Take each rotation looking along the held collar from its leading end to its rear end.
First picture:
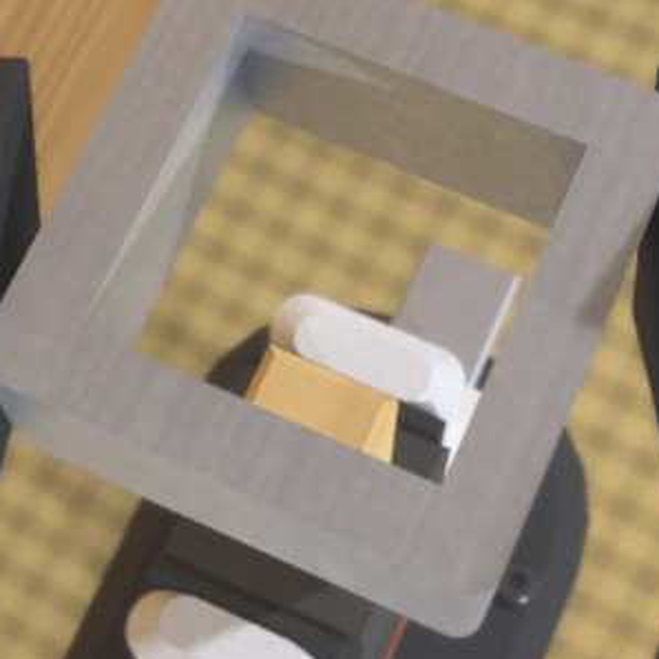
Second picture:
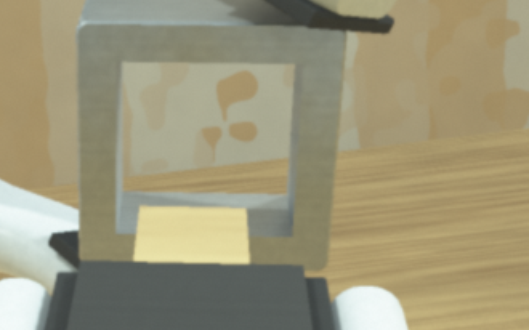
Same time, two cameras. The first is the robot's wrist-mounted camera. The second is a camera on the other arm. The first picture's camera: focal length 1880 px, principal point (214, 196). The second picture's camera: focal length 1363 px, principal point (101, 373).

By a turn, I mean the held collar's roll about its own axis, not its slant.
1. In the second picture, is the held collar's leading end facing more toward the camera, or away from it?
toward
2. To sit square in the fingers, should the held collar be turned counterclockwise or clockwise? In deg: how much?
23 degrees clockwise
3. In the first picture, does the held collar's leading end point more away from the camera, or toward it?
away
